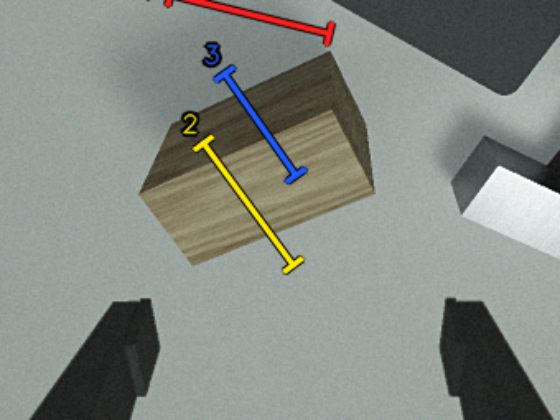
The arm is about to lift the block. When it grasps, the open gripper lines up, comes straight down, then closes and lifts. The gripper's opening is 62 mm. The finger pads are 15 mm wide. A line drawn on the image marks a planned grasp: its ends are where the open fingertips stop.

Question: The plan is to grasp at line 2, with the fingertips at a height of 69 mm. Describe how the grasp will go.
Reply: The fingers miss it, and close on air.
